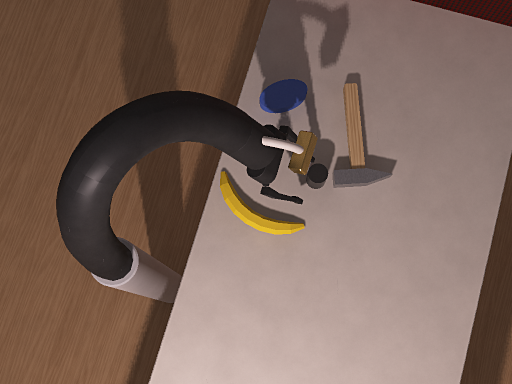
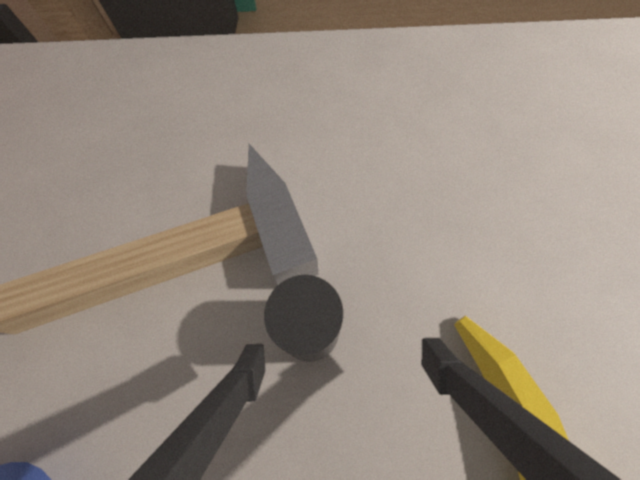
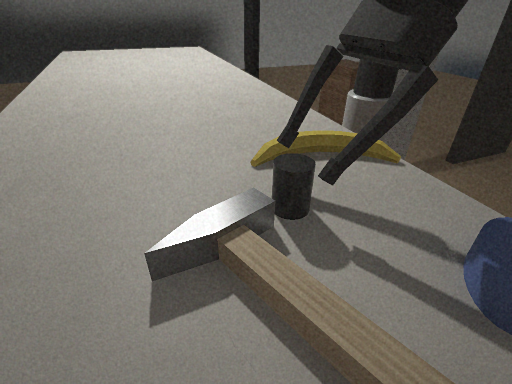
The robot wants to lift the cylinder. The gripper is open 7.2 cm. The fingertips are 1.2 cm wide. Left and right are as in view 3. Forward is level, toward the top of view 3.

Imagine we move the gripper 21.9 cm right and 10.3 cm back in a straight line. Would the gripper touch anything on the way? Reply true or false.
false
